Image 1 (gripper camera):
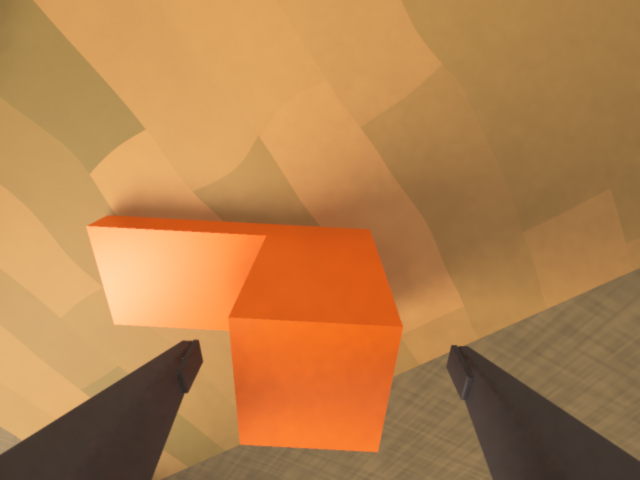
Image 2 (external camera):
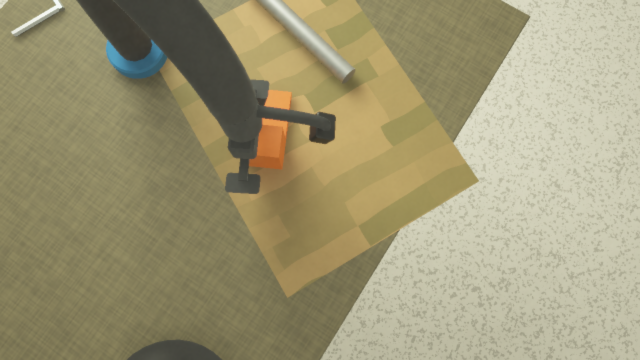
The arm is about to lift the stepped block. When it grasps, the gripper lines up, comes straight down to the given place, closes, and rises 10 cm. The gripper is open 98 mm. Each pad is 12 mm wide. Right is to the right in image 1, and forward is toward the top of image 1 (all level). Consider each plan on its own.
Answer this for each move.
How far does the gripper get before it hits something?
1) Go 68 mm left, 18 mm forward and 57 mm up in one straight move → About 42 mm
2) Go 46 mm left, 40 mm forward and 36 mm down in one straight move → About 43 mm
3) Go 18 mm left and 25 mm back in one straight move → All the way
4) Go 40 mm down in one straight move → About 22 mm
